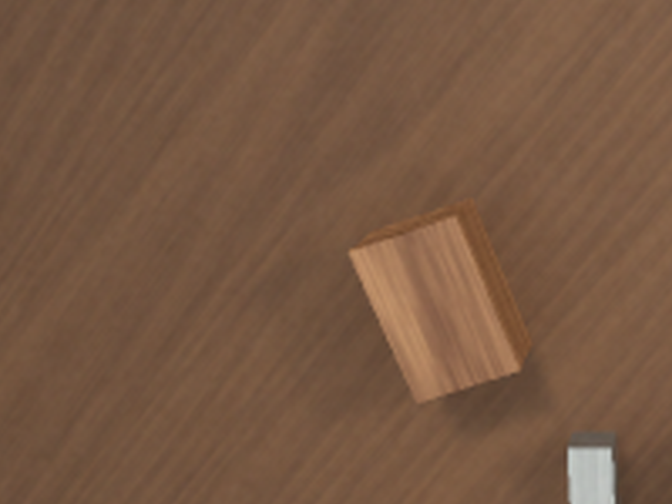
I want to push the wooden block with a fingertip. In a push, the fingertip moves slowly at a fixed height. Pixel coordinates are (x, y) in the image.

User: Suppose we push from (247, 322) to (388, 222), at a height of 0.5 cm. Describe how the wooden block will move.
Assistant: It slides, and turns clockwise by about 35° (seen from above).
